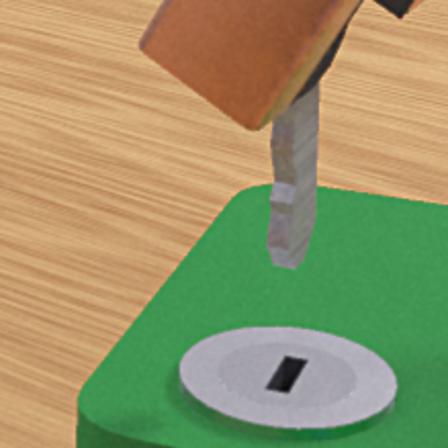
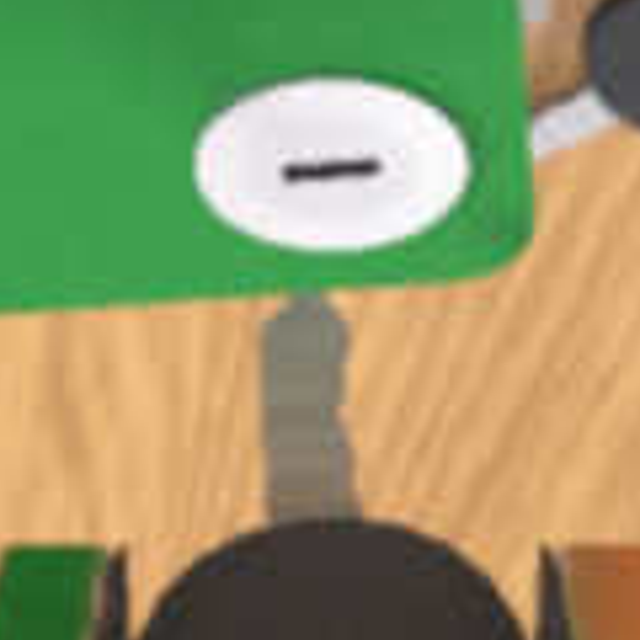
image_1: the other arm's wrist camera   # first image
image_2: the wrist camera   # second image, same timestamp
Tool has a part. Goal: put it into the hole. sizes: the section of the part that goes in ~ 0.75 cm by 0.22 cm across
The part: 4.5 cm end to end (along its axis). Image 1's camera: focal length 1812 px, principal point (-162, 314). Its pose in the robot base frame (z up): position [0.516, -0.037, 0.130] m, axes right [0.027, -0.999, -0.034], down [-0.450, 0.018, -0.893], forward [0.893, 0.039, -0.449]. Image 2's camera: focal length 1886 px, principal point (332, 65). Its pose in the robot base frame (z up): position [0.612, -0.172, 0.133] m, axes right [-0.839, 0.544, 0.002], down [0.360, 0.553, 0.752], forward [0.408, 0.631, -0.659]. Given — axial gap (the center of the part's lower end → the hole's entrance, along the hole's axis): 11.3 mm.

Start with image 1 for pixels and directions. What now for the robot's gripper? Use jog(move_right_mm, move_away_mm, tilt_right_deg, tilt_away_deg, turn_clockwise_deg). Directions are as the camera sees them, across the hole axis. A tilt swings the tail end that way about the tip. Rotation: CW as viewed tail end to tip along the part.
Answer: jog(0.7, -2.1, 3, 3, -7)
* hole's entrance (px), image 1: (286, 374)
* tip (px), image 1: (288, 262)
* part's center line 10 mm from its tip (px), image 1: (291, 168)
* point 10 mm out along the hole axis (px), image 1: (294, 284)
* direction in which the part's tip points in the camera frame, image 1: [0.09, 0.88, 0.47]
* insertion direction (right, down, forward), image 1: [0.03, 0.89, 0.45]
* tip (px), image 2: (307, 301)
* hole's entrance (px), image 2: (331, 170)
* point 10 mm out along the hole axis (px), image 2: (331, 276)
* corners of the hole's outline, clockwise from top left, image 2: (279, 164), (379, 156), (382, 175), (283, 183)
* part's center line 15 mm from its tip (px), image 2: (318, 486)
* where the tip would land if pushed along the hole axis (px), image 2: (308, 181)
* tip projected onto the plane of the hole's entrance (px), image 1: (280, 364)
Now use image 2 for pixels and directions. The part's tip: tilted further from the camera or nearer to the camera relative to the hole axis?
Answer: nearer
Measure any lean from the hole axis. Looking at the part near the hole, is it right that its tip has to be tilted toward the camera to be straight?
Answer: No
